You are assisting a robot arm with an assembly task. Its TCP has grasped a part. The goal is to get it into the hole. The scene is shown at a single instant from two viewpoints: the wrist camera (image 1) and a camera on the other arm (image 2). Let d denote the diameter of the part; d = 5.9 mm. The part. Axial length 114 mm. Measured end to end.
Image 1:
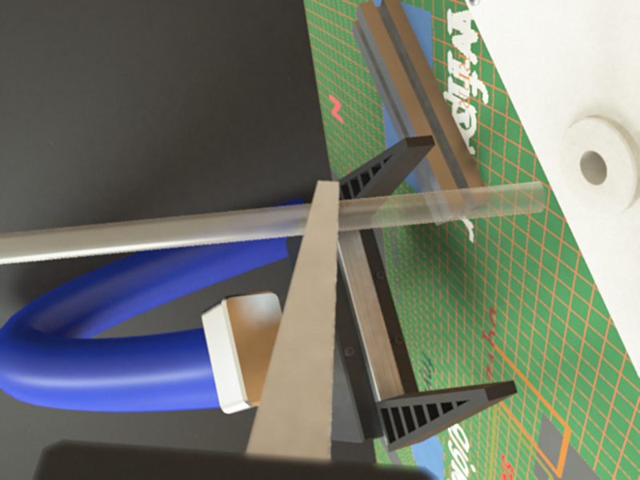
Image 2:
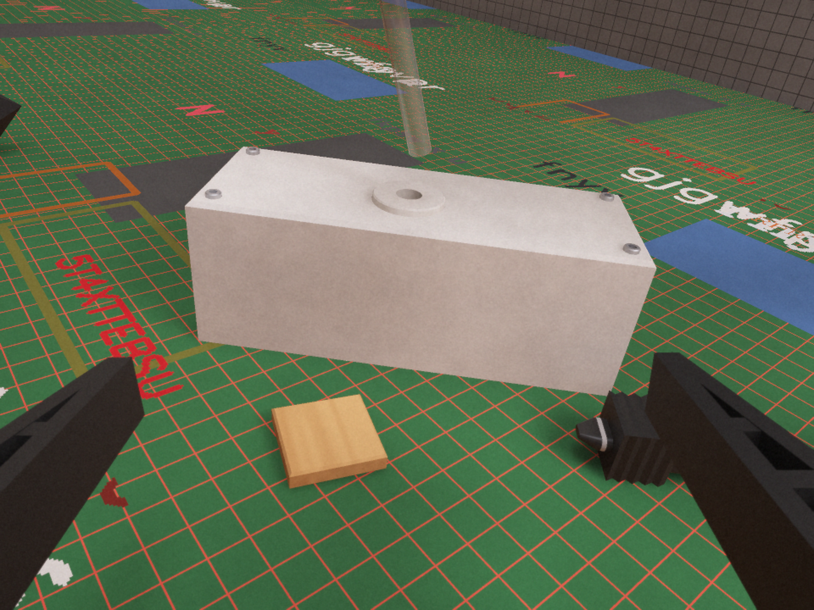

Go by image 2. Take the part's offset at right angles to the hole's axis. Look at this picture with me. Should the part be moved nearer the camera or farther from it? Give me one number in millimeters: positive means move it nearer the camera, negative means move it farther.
-1 mm
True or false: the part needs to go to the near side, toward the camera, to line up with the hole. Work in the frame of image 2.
False
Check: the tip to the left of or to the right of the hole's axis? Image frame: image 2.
right
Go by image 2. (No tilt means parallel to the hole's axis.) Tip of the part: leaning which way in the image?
Right
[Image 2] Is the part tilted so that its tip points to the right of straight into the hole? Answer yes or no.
yes
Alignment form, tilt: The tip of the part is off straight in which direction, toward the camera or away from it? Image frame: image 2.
The tip is off straight by 10° away from the camera.
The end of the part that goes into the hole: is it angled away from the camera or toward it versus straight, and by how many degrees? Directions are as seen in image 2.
Away from the camera, 10°
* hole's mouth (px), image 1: (593, 168)
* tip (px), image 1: (539, 196)
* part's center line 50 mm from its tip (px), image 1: (284, 221)
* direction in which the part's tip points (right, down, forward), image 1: [1.00, -0.10, -0.02]
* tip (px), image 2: (420, 151)
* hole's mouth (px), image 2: (409, 194)
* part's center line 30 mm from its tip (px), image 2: (398, 33)
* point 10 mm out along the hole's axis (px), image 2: (413, 158)
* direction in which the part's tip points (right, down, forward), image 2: [0.18, 0.73, 0.66]
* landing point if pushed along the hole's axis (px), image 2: (414, 196)
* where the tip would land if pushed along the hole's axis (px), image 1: (593, 177)
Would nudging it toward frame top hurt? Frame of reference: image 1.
No
